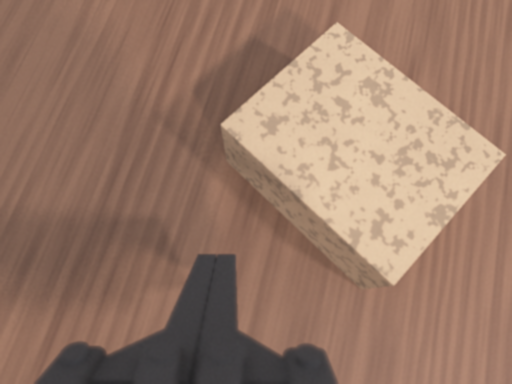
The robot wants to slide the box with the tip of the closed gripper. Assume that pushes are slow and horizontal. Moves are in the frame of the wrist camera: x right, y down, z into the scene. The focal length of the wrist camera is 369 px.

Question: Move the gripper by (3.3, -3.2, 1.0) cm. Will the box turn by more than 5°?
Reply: No.
